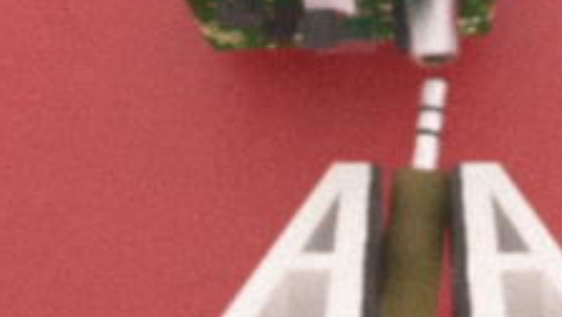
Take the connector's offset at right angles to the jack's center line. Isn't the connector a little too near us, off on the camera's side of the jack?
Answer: No
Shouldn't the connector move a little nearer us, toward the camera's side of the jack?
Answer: Yes
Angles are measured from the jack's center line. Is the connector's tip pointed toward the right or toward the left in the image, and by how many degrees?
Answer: Toward the right, 11°
